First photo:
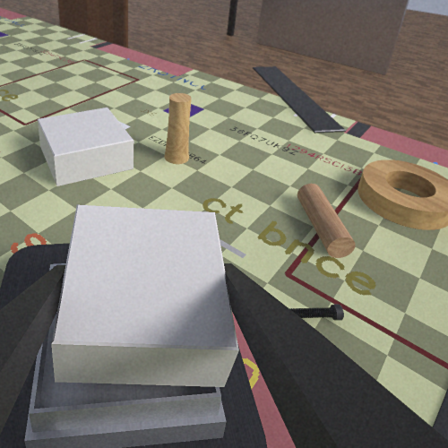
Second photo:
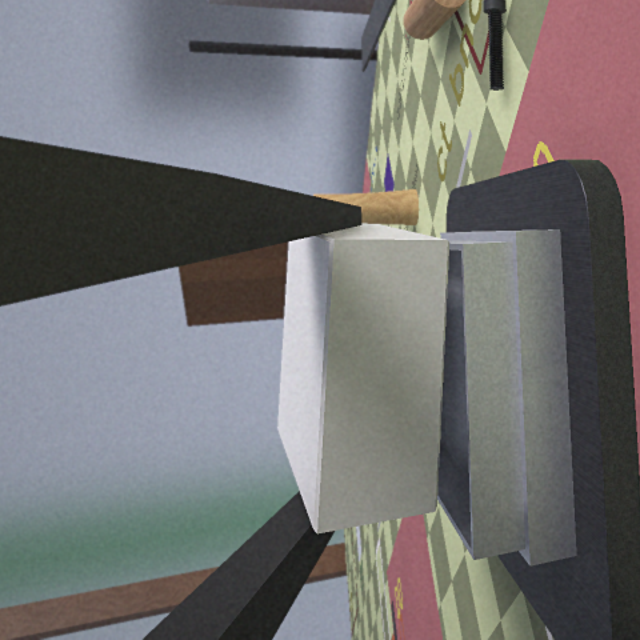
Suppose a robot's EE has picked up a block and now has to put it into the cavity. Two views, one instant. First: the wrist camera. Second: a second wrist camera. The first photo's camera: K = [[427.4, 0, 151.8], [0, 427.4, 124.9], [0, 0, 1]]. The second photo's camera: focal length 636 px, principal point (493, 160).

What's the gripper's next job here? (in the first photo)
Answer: Tilt the block's rear end 3 degrees left and 7 degrees farther from the camera, pivoting on its leading end. Twist it 5 degrees counterclockwise, as seen from its rear end. Shift the block 6 mm left. Then slide it straight in.

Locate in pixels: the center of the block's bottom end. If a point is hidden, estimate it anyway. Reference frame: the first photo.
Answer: (141, 307)

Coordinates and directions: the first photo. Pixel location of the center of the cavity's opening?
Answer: (123, 320)

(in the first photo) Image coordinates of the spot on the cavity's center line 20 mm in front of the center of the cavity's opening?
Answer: (123, 279)

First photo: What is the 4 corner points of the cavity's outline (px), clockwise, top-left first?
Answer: (53, 266), (186, 258), (216, 392), (33, 408)

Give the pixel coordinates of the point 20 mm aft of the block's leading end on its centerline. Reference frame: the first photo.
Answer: (146, 270)

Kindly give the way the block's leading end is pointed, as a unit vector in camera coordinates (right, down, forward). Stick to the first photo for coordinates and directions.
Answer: [-0.09, 0.81, 0.58]

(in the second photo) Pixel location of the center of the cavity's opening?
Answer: (433, 368)

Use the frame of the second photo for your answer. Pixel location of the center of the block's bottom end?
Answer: (403, 343)

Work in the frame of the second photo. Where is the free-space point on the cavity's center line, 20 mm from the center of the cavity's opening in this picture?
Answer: (341, 378)

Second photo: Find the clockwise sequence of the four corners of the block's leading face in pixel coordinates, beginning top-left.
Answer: (380, 226), (449, 243), (437, 506), (369, 418)

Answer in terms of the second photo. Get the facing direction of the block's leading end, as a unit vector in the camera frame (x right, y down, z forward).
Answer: [0.90, 0.06, 0.43]

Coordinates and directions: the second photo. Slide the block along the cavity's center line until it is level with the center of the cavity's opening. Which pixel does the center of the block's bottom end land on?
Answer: (432, 340)

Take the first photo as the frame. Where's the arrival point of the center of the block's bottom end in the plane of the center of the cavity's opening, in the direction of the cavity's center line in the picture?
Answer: (141, 319)

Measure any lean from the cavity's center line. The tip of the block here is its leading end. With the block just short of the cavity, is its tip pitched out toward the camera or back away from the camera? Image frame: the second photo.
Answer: Back away from the camera

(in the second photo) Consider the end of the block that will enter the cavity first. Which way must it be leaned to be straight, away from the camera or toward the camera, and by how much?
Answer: Toward the camera, 8°
